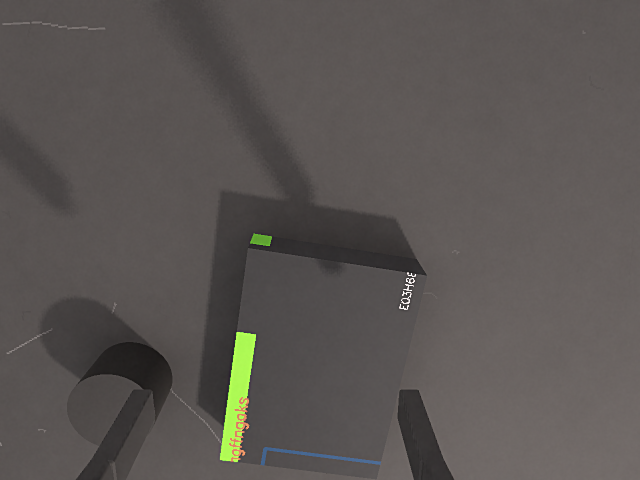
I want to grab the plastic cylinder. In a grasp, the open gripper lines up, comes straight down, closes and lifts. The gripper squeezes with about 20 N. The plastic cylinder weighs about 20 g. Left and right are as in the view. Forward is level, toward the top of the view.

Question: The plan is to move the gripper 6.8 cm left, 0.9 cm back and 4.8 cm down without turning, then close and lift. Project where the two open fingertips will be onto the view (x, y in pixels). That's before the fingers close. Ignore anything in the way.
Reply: (25, 352) and (213, 353)

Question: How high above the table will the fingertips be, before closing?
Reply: 0.9 cm

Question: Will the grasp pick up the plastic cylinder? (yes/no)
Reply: no
